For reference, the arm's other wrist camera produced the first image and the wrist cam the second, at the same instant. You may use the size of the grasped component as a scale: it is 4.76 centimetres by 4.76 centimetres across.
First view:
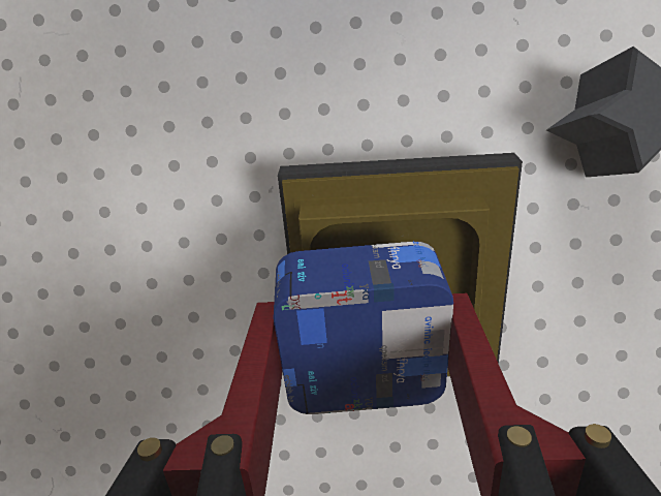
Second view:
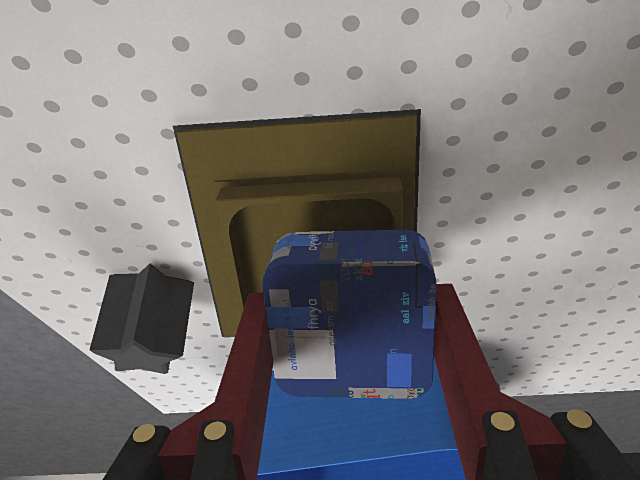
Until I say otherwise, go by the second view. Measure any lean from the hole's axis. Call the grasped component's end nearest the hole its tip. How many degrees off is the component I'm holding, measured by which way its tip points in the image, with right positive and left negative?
4.2°
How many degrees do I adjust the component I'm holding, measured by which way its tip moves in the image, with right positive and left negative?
-4.2°
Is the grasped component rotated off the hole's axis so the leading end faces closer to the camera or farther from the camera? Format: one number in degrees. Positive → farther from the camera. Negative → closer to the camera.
5.3
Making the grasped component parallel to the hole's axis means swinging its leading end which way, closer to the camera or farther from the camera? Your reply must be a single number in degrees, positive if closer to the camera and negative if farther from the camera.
5.3
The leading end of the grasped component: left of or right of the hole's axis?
Right
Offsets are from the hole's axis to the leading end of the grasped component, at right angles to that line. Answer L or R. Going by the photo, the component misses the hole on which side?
R
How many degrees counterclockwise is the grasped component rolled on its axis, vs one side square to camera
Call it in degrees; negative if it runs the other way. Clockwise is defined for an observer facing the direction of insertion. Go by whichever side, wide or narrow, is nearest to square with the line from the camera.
5.3
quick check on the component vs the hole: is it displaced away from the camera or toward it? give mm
away from the camera, 2.0 mm
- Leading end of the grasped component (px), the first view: (358, 308)
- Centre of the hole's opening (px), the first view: (394, 293)
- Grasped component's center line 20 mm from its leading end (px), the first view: (365, 355)
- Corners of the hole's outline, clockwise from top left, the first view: (306, 225), (482, 216), (470, 352), (319, 358)
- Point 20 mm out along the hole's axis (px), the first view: (399, 331)
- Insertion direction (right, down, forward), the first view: [0.02, -0.49, 0.87]
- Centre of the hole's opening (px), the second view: (315, 272)
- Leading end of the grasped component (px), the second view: (352, 297)
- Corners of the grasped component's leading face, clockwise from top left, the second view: (271, 232), (429, 228), (425, 356), (286, 355)
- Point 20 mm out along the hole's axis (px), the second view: (313, 309)
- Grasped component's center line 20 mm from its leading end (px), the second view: (350, 335)
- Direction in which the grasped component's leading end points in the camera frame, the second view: [0.09, -0.44, 0.89]
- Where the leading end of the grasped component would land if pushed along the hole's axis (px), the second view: (351, 276)
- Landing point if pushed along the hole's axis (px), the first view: (357, 288)
